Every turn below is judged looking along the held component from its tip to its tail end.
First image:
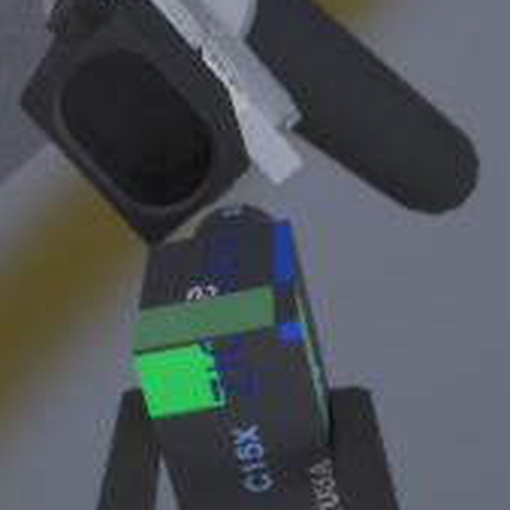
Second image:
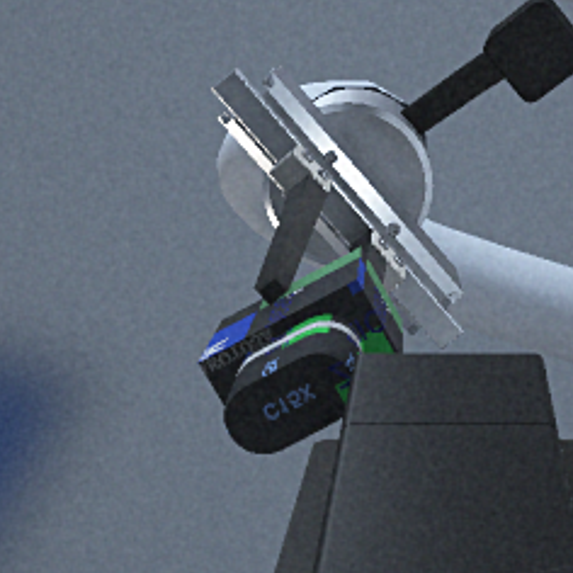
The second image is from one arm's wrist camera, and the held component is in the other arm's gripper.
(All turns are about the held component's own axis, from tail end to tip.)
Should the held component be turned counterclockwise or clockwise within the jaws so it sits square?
counterclockwise

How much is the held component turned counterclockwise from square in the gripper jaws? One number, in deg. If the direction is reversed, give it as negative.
-12

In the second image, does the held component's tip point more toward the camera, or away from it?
toward
